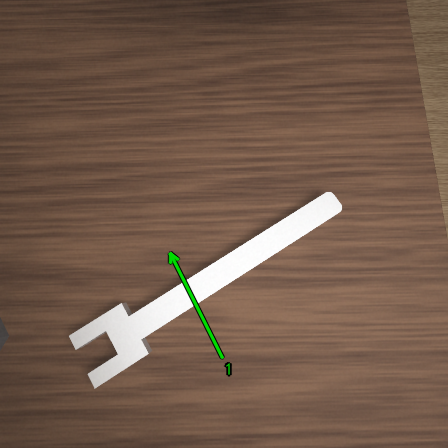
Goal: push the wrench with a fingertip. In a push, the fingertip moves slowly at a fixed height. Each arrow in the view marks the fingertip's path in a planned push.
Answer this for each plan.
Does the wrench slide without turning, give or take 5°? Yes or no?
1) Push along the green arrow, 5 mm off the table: No
